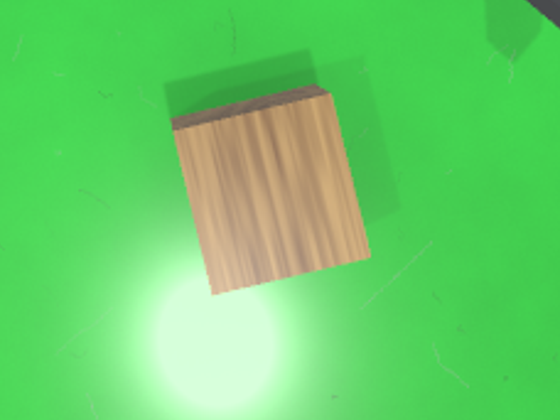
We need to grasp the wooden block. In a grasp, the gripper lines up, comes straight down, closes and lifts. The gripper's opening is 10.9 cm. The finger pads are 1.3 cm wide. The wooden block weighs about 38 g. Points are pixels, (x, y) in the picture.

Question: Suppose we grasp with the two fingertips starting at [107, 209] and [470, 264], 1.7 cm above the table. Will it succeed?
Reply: Yes
